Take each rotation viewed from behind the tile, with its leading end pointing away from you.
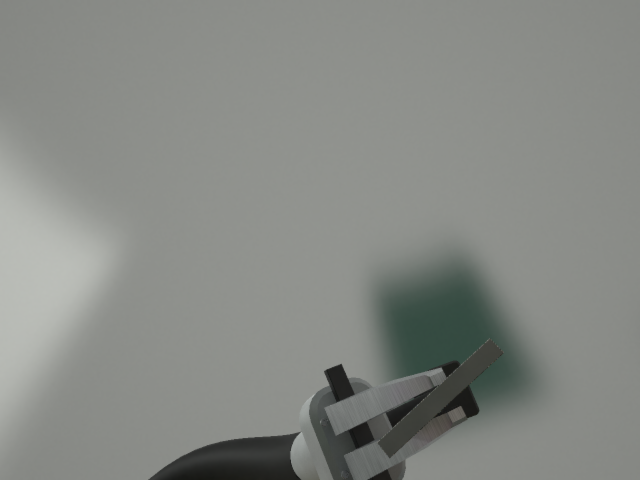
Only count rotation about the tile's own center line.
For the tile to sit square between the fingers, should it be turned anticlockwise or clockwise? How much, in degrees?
16° anticlockwise
